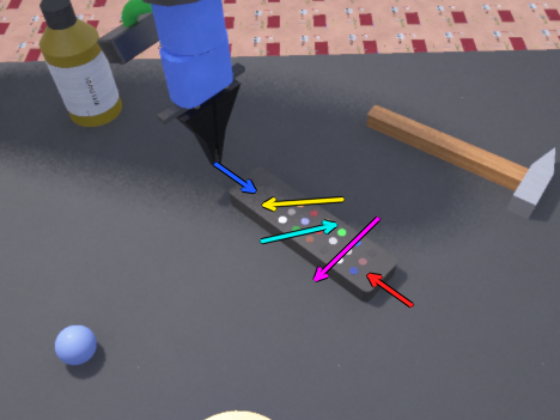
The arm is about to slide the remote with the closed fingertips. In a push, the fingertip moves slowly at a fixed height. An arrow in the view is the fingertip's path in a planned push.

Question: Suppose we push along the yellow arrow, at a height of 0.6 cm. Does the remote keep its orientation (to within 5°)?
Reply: No
